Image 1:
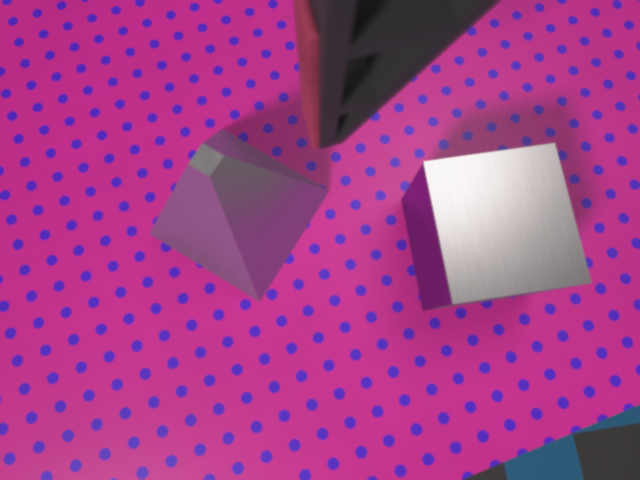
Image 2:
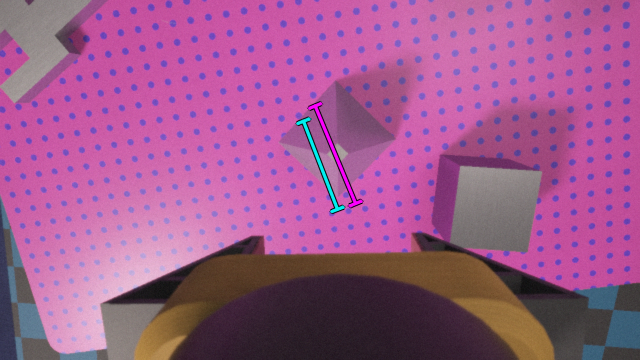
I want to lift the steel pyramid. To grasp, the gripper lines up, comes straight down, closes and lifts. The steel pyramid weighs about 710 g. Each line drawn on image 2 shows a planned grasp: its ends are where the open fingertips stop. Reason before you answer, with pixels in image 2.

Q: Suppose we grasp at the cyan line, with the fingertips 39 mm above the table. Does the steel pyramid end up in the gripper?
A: Open fingertips: (303, 121) and (337, 209)
Way in: clear.
The fingers overlap it by 19 mm from their tips.
They meet a corner or a slope.
That's too steep for friction to hold.
Answer: No
